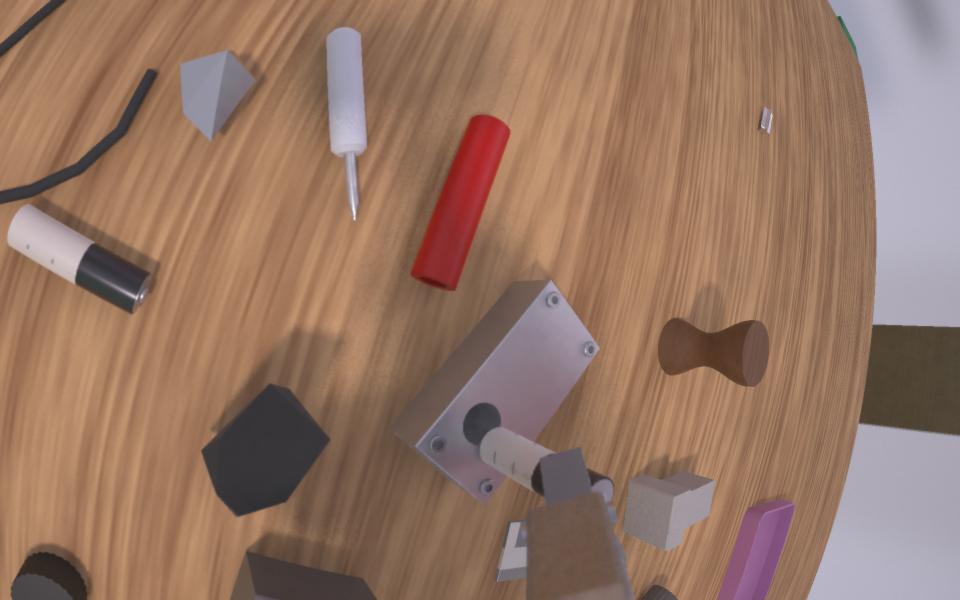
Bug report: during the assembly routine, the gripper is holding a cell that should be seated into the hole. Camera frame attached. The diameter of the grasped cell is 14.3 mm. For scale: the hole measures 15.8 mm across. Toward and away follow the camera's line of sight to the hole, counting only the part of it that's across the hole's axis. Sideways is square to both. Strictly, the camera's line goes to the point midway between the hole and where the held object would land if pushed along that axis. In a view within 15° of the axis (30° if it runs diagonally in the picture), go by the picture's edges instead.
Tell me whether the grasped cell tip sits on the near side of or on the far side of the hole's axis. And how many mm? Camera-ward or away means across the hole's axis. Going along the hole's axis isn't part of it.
8.8 mm to the far side

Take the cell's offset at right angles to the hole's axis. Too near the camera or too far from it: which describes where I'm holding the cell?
Too far from it.

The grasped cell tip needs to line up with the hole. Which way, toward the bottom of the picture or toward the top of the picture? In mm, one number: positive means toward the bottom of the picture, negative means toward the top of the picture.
-5.0

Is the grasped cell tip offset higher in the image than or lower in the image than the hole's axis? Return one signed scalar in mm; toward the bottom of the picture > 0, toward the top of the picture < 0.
5.0

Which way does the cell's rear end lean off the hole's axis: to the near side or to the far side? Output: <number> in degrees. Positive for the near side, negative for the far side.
-4

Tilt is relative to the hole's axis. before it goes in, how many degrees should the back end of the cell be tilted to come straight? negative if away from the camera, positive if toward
+4°

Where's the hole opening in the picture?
[482, 424]

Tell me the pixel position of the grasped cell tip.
[495, 445]

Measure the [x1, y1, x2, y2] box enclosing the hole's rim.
[462, 402, 500, 445]

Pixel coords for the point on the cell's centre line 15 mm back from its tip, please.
[521, 459]

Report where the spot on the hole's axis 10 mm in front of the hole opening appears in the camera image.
[498, 431]

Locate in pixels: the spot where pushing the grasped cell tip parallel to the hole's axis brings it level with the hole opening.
[494, 445]
